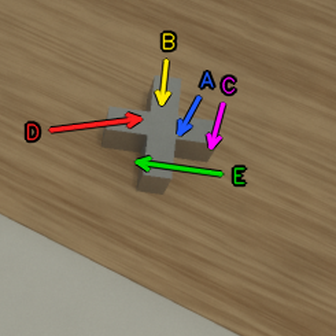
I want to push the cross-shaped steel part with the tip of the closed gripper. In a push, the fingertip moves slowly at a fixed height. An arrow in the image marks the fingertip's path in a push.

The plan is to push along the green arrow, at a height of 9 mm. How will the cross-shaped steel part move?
It slides, and turns clockwise by about 35° (seen from above).
